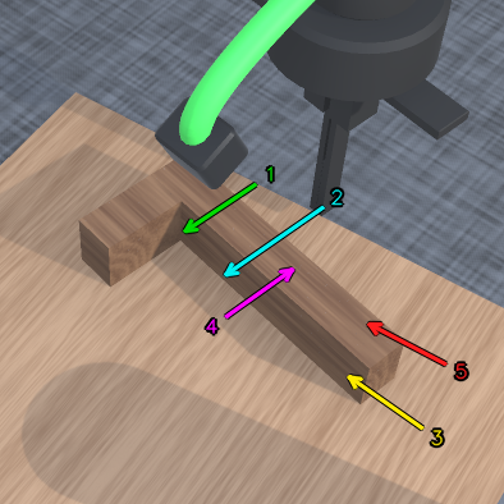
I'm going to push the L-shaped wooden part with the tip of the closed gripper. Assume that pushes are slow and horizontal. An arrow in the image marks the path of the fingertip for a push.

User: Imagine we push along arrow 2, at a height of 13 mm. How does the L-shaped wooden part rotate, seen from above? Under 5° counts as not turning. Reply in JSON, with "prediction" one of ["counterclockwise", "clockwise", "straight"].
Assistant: {"prediction": "straight"}
